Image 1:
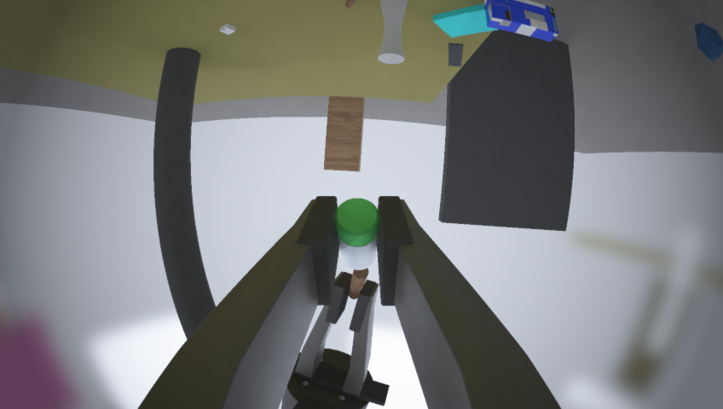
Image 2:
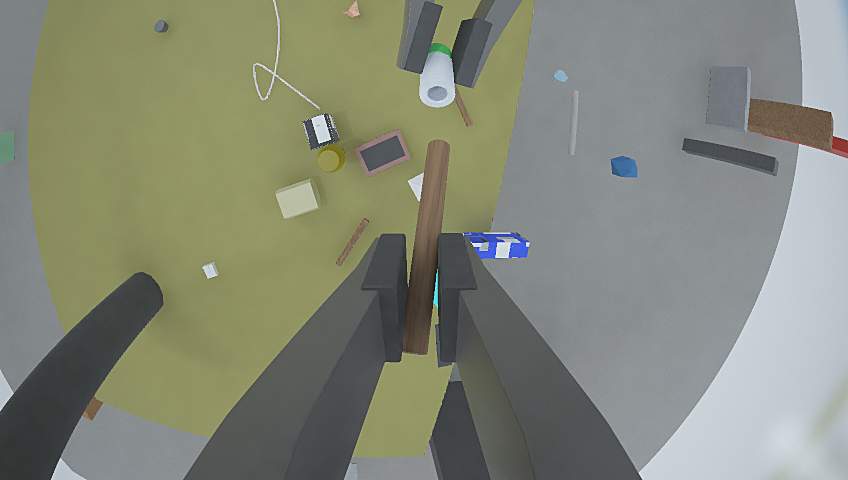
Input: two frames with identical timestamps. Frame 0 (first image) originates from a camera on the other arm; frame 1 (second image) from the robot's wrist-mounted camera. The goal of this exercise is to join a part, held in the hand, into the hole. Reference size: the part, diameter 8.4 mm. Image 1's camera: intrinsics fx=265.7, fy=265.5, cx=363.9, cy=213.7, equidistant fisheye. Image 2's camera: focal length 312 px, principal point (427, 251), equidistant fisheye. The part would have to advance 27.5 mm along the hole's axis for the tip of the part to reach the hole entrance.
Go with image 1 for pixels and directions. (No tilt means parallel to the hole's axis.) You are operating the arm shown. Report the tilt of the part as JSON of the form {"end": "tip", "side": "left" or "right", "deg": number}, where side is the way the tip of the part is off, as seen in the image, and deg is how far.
{"end": "tip", "side": "right", "deg": 5}

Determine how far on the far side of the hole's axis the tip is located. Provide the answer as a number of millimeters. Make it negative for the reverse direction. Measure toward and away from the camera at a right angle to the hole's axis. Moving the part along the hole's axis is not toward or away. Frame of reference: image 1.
1.8

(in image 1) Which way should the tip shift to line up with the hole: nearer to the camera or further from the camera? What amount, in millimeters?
Nearer, 1.8 mm

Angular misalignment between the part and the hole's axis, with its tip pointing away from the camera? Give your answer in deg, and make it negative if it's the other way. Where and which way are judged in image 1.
-6

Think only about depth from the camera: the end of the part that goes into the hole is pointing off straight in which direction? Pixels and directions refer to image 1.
Toward the camera
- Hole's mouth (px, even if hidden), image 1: (358, 254)
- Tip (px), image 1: (361, 271)
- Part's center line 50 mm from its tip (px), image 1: (355, 288)
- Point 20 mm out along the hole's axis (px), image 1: (359, 269)
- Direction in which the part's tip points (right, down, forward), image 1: [0.09, -0.45, -0.89]
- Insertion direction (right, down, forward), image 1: [0.00, -0.54, -0.84]
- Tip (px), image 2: (439, 145)
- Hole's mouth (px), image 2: (437, 94)
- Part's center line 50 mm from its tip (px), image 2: (423, 275)
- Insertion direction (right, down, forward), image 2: [0.00, -0.94, 0.35]
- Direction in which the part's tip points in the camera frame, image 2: [0.12, -0.95, 0.29]
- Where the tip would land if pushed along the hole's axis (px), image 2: (437, 98)
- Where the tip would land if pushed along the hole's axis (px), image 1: (360, 250)

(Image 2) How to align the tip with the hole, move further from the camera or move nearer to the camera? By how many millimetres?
Nearer, 2.0 mm
